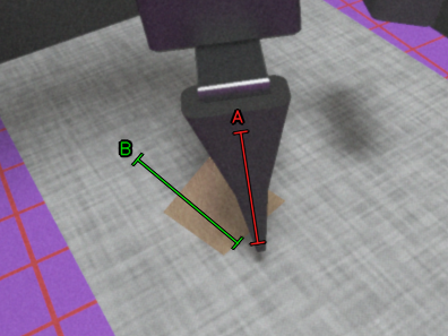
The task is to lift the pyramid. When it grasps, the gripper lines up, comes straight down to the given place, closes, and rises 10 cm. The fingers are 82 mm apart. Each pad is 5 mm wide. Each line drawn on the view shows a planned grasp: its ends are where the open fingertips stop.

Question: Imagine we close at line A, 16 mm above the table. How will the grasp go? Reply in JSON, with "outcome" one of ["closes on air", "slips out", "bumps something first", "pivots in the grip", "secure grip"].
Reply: {"outcome": "slips out"}
